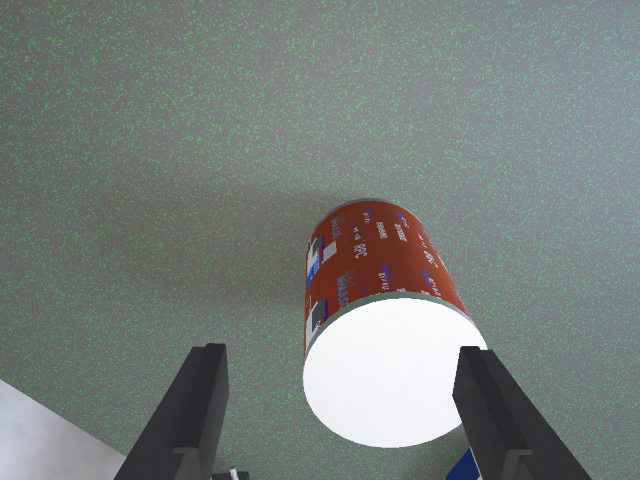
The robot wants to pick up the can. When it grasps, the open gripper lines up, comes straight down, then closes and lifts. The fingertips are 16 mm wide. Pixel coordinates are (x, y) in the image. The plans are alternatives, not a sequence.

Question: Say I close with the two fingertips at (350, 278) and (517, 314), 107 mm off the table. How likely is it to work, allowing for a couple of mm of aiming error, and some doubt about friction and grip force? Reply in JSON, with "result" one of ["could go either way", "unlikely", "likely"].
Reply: {"result": "unlikely"}

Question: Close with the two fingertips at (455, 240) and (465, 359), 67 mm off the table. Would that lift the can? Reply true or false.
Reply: false
